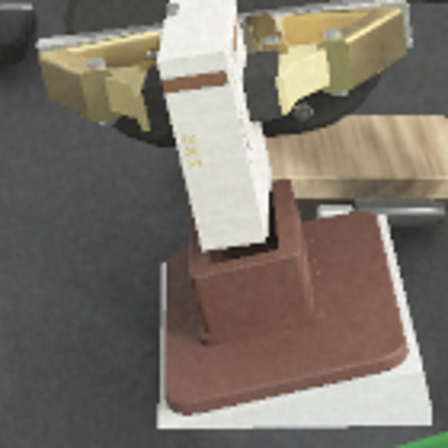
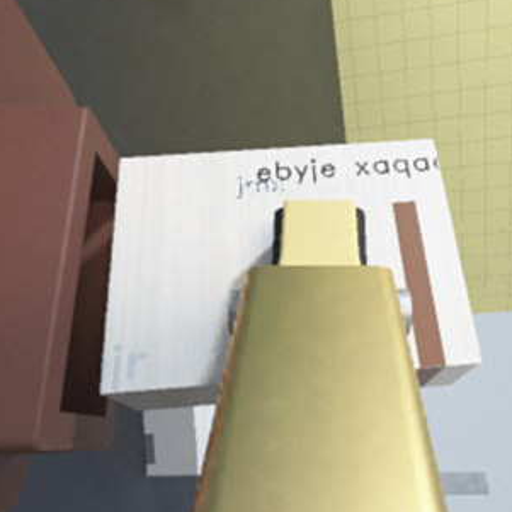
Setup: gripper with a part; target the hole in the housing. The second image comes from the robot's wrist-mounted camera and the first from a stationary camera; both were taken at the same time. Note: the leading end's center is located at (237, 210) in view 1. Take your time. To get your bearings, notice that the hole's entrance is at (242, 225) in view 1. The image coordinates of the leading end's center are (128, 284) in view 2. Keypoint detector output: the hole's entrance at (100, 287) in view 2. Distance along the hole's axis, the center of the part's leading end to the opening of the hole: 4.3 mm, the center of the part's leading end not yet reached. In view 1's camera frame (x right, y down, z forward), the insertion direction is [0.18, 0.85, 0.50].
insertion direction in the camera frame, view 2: [-1.00, 0.00, -0.06]
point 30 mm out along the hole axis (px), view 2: (288, 287)
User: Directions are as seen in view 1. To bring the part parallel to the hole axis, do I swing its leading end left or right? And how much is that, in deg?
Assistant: right, 2°
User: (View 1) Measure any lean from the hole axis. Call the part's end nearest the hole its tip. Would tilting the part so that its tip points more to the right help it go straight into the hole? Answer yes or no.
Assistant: yes
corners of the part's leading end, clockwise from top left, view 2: (119, 158), (148, 209), (137, 411), (99, 393)
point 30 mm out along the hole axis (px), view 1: (213, 117)
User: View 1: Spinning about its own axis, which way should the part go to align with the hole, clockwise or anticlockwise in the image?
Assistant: It should go anticlockwise.
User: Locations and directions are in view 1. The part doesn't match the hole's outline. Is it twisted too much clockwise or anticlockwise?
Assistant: clockwise
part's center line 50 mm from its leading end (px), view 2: (435, 262)
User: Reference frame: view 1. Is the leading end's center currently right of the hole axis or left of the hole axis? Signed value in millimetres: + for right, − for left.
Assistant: 0
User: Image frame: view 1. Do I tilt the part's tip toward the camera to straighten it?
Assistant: Yes.
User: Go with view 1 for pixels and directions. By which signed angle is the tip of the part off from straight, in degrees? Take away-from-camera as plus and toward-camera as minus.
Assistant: +4°
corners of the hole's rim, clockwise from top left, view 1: (207, 202), (272, 187), (279, 249), (209, 265)
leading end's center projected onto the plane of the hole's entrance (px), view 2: (101, 284)
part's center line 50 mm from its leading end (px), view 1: (196, 28)
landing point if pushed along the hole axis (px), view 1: (241, 225)
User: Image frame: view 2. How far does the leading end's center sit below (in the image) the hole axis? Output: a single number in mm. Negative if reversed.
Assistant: 0
